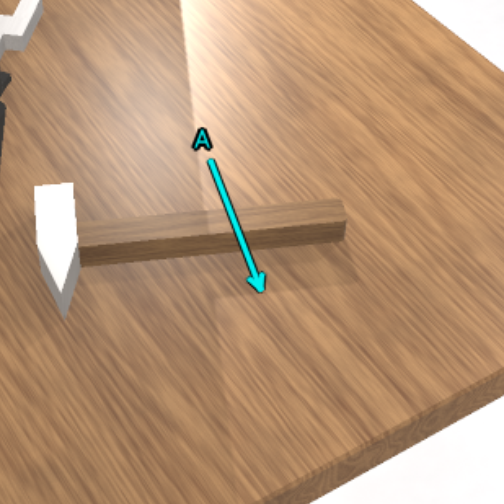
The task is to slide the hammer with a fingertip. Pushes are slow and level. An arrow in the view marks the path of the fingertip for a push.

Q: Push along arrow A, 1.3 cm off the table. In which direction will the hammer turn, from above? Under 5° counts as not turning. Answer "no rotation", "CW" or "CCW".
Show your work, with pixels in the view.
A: The push goes from (210, 161) to (260, 289).
In the view, it goes mostly down.
The center of mass is at (74, 238).
The push's line passes right of the center of mass.
Pushing down, right of the center of mass, turns it clockwise.
Answer: CW
